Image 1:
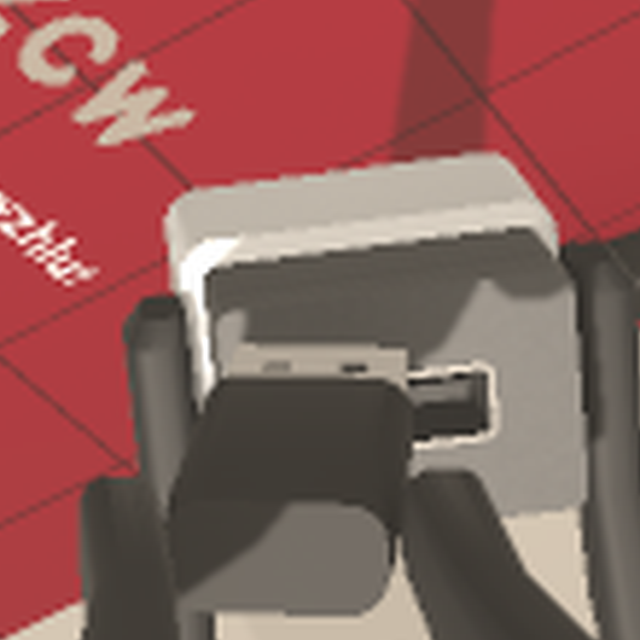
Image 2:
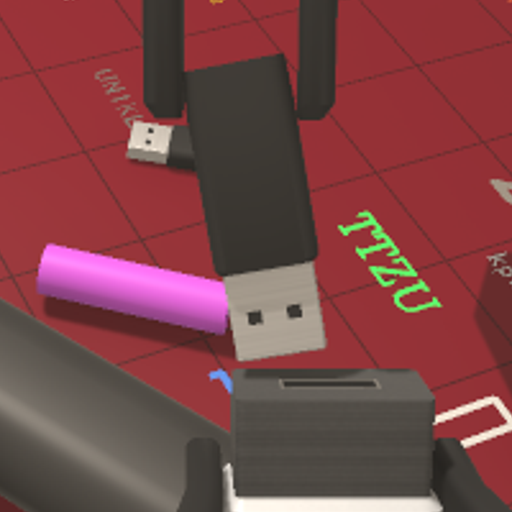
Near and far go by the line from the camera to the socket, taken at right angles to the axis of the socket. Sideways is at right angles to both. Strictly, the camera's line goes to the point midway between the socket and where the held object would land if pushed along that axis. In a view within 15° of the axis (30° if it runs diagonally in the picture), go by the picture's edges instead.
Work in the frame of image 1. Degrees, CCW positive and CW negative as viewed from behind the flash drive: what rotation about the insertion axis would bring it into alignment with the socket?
6°
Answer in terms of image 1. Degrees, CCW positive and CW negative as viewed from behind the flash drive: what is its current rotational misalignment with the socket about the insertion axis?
-6°
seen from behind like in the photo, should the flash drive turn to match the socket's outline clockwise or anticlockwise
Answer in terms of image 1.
anticlockwise
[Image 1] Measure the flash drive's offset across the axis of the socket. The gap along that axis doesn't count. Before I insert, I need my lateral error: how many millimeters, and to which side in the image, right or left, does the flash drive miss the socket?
4 mm, left
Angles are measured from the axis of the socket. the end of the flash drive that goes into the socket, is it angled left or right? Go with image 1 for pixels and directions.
right
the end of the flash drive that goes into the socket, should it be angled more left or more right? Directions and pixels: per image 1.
left
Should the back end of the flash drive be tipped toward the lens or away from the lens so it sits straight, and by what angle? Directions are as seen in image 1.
Away from the lens, 5°
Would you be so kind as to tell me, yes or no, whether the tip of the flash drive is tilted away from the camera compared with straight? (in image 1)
Yes
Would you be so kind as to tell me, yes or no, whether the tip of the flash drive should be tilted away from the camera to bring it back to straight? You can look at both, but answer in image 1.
No
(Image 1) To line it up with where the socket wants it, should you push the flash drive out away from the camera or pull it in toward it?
Push out
